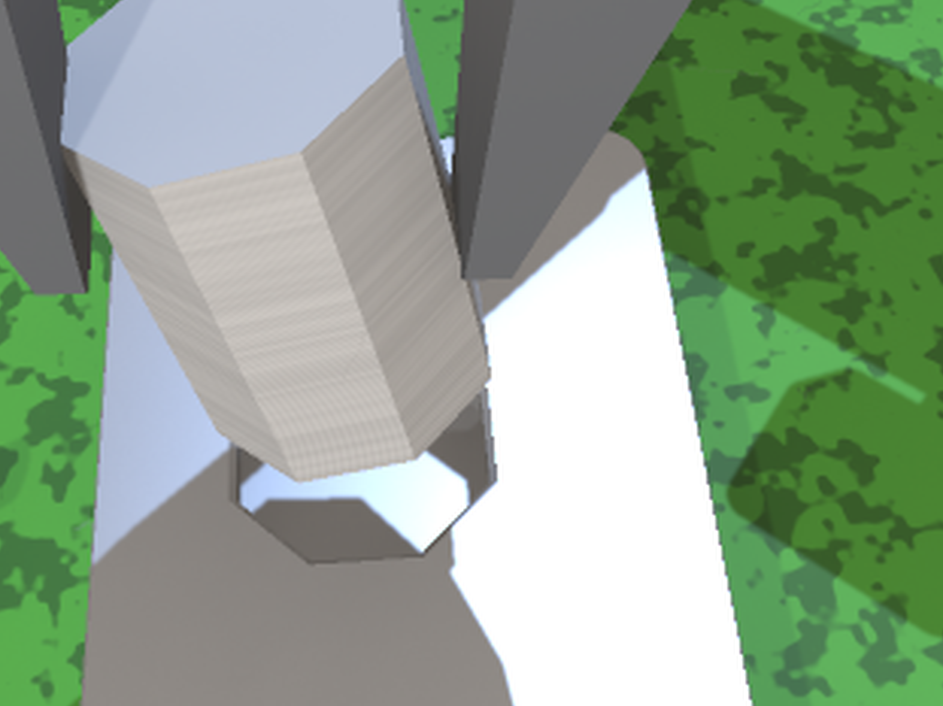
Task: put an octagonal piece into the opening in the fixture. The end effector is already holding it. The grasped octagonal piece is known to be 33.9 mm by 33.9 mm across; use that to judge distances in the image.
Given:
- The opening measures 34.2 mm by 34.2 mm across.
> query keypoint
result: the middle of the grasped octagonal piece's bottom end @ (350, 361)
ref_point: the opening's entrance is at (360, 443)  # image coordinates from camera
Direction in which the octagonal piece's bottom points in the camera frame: [0.24, 0.55, 0.80]
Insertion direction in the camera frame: [0.06, 0.50, 0.87]
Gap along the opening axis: 20.8 mm
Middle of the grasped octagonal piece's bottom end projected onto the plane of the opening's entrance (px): (361, 451)
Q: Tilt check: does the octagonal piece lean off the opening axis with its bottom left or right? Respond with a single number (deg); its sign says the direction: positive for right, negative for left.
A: 10
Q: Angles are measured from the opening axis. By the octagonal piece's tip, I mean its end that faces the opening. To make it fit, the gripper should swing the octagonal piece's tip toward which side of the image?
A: Left
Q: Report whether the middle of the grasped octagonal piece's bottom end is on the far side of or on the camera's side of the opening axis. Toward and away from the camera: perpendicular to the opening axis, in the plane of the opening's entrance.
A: Camera's side
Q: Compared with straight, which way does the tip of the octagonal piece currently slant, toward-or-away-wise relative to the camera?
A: Toward the camera
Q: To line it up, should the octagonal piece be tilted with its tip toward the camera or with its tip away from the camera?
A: Tilt it 6° with its tip away from the camera.
